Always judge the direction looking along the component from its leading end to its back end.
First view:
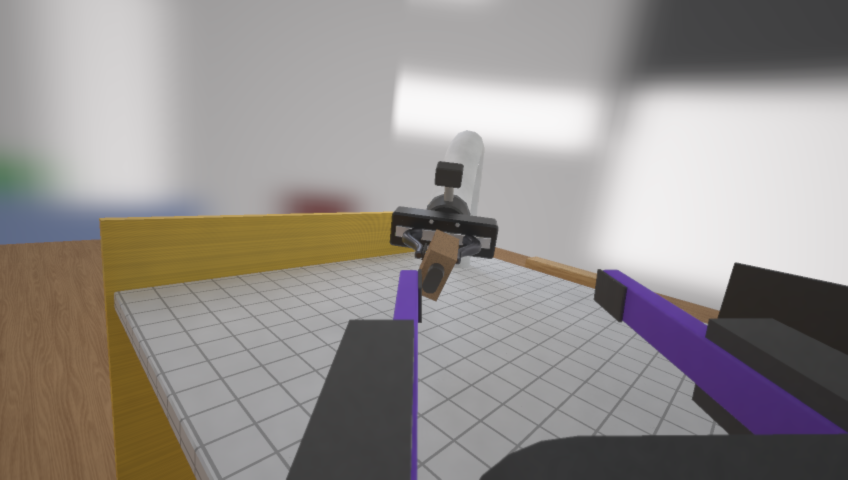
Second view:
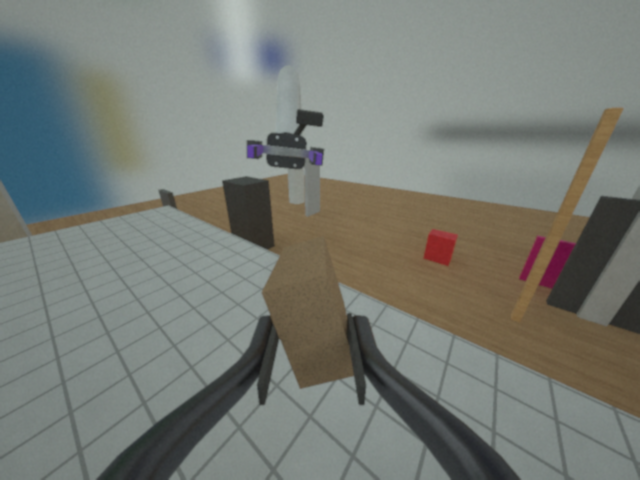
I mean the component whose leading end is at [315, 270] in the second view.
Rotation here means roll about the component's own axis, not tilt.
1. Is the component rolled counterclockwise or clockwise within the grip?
clockwise
